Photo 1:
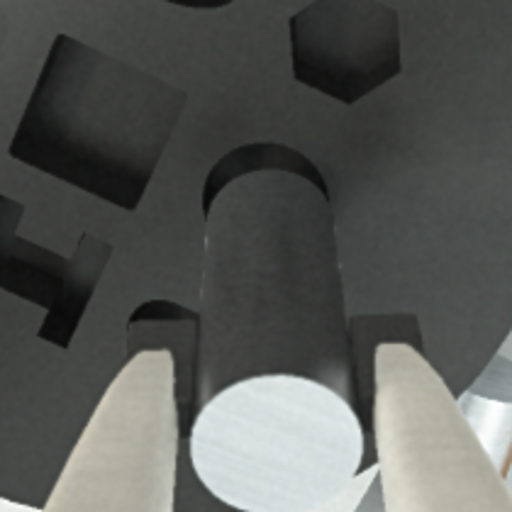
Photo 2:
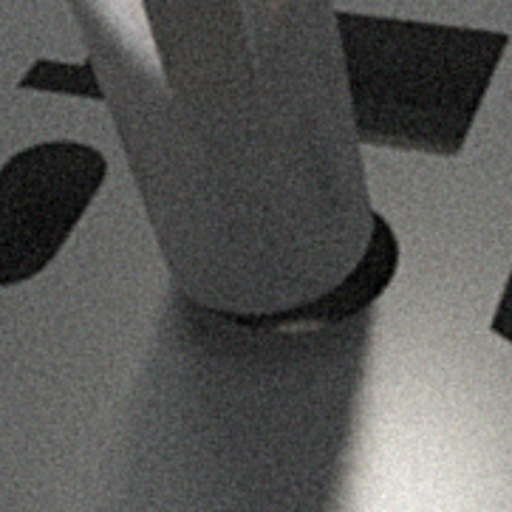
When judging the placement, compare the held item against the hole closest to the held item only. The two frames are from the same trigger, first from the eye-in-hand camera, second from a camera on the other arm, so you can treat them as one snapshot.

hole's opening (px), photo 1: (265, 202)
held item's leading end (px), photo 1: (270, 226)
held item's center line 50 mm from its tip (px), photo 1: (274, 377)
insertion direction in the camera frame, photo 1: [0.08, -0.33, 0.94]
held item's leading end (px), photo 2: (267, 231)
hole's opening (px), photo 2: (294, 257)
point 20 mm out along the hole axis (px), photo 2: (277, 117)
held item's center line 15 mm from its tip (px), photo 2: (240, 133)
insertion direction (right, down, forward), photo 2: [0.06, 0.63, 0.78]
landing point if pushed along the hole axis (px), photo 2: (272, 268)
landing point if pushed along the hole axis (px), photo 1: (272, 215)

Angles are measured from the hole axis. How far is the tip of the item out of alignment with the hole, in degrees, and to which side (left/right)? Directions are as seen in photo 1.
5.9 degrees, left

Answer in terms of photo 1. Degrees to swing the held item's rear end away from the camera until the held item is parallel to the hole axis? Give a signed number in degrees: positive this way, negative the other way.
-4.4

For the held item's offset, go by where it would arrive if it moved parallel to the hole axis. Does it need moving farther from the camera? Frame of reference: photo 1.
No.

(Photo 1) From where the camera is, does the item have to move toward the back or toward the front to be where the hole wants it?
front

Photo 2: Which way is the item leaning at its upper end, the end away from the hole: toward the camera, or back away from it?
Toward the camera
